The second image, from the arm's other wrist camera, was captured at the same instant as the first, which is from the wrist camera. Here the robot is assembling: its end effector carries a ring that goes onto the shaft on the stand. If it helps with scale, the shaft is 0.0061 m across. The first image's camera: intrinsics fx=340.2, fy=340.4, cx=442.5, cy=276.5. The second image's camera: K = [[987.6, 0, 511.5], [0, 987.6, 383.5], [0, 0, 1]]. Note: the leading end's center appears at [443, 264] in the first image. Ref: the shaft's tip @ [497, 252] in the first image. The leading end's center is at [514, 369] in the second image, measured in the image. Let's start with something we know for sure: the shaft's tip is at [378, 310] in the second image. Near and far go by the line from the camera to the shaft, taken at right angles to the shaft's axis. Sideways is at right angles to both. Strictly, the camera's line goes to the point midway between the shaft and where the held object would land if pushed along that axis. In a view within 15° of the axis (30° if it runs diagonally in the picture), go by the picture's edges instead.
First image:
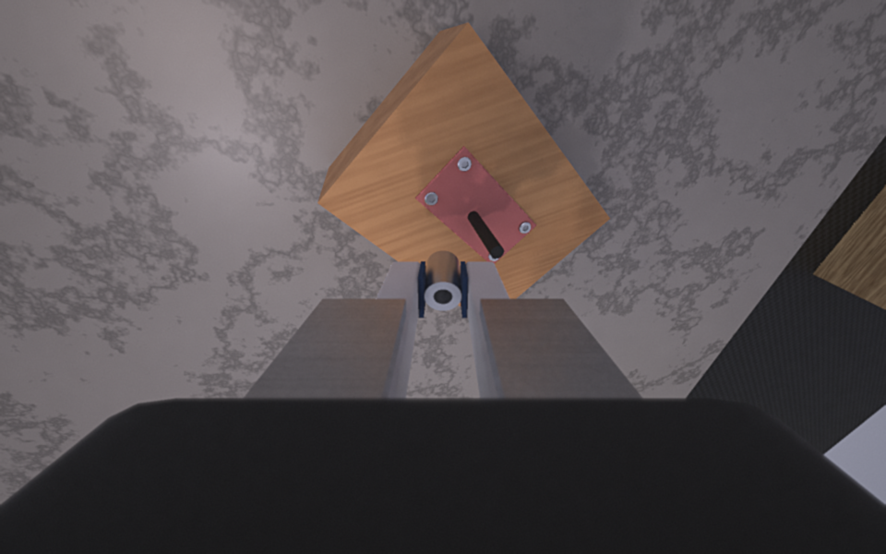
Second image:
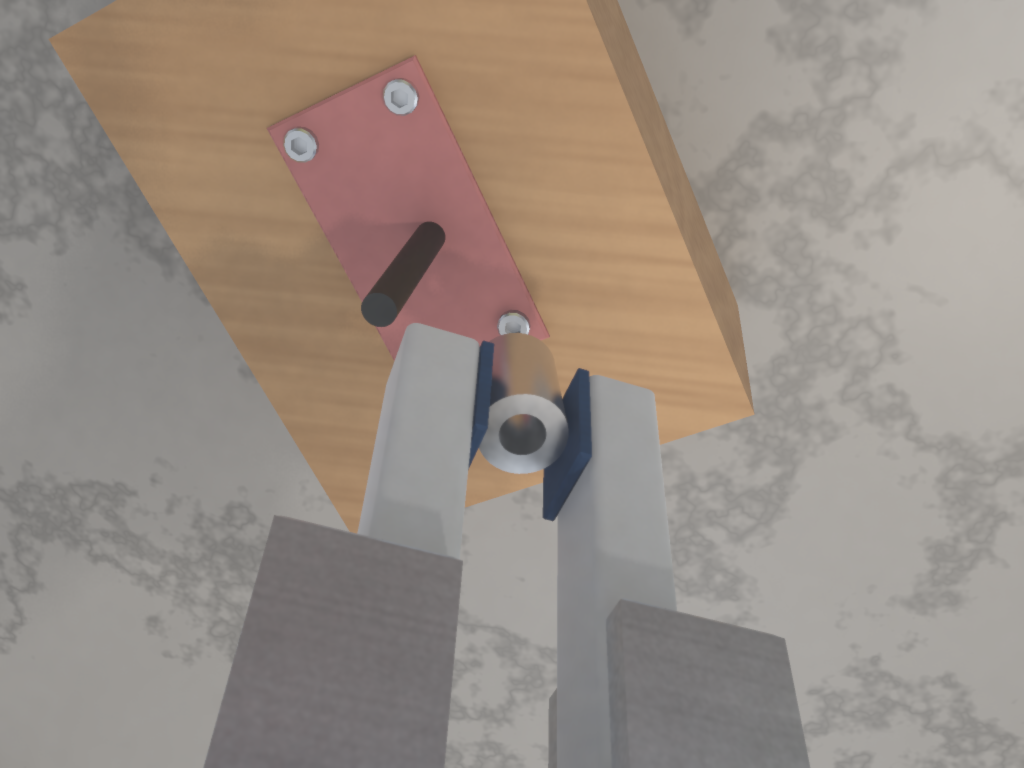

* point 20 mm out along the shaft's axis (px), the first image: [514, 277]
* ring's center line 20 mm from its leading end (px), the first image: [443, 295]
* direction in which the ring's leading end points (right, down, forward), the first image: [0.00, -0.59, 0.81]
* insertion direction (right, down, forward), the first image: [-0.19, -0.54, 0.82]
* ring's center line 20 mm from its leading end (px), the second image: [522, 431]
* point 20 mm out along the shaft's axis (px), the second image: [343, 361]
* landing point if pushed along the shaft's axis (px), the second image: [517, 359]
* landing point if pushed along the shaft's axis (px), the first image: [441, 259]

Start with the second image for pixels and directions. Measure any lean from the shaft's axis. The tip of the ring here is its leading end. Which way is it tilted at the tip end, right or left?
left

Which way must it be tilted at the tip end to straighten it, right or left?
right

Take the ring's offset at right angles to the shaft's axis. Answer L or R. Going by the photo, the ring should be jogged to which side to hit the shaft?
L
